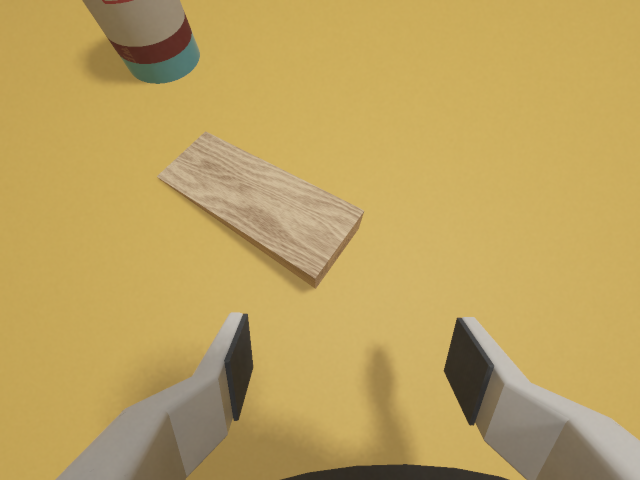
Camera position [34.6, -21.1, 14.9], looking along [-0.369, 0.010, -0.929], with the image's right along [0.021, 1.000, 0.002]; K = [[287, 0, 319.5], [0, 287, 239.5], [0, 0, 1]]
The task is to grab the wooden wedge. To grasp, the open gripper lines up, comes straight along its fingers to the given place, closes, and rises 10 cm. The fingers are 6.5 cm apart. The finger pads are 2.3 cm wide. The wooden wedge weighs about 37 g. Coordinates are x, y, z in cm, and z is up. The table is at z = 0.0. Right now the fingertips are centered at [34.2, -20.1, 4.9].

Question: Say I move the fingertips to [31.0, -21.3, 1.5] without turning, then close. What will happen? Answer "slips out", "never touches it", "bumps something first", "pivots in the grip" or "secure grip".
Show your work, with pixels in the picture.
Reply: Open fingertips: [245, 273] and [381, 276]
Their height above the table: 1.5 cm
Way in: clear.
The fingers overlap it by 0.7 cm from their tips.
They meet a corner or a slope.
That's too steep for friction to hold.
Answer: slips out

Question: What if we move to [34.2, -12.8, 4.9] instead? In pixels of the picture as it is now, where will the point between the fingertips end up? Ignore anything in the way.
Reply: [571, 338]

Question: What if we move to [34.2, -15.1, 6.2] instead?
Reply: [528, 337]

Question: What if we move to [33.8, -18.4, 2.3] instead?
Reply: [383, 332]

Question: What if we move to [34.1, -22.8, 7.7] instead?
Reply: [246, 333]

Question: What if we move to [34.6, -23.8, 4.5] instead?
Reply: [237, 357]
